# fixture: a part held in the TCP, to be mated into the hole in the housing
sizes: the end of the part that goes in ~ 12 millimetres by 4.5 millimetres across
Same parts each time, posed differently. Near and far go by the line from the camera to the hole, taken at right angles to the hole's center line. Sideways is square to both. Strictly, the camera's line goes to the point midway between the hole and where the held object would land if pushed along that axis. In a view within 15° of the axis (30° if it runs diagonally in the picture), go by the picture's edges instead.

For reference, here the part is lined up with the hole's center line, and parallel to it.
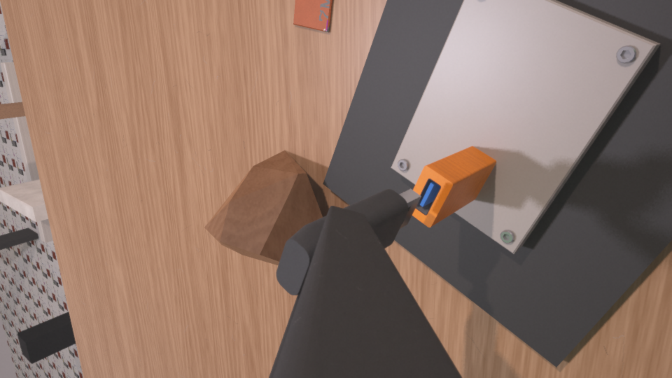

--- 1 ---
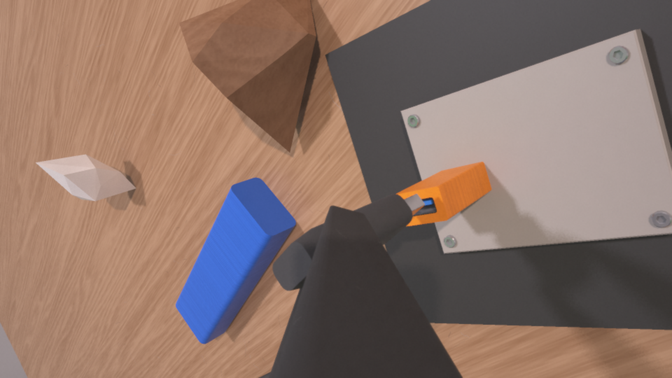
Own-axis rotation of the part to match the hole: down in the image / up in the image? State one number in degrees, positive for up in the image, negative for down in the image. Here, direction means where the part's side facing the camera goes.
-26
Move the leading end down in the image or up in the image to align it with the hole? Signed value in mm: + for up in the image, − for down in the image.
-1
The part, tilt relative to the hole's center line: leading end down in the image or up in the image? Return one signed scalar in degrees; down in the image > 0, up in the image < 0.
2

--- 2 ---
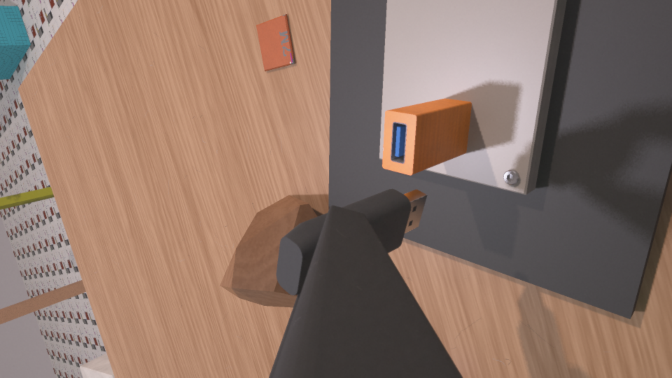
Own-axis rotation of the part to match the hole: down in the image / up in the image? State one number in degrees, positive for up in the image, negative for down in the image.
12
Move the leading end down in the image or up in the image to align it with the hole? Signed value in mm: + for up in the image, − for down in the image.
21
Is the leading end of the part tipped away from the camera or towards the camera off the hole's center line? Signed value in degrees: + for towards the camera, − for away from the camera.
3

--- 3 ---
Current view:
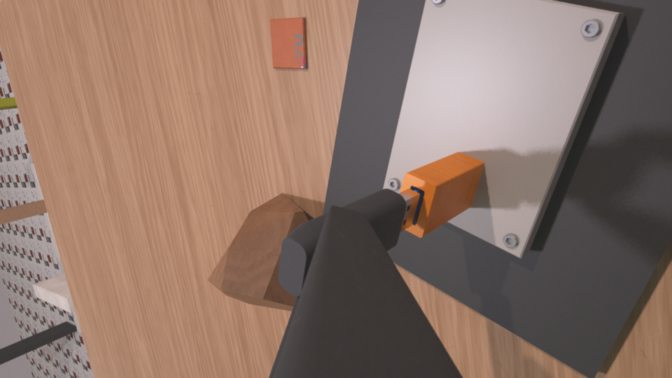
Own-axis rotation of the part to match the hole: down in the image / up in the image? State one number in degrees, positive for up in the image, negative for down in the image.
0
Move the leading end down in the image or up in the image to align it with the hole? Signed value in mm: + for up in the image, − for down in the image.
0
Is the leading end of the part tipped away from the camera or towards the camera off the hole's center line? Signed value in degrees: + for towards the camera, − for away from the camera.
0
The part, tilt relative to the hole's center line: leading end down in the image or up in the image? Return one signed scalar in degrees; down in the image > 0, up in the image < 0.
0

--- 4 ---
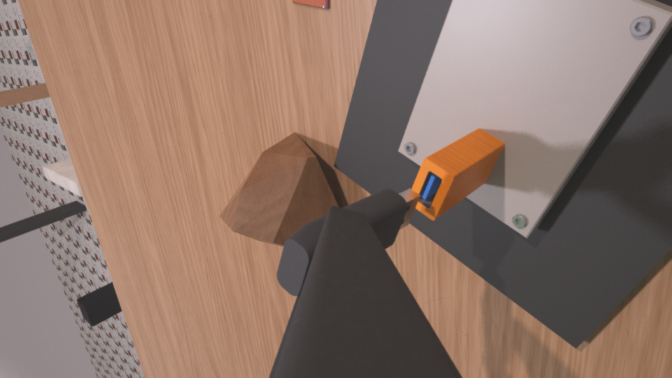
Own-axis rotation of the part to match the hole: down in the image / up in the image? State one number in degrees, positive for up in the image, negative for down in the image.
-3
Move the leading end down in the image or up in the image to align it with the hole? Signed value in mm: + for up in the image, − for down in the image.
1
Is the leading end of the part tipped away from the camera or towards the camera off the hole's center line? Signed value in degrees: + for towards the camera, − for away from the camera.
-7
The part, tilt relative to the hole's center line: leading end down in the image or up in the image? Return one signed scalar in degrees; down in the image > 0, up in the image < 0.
3
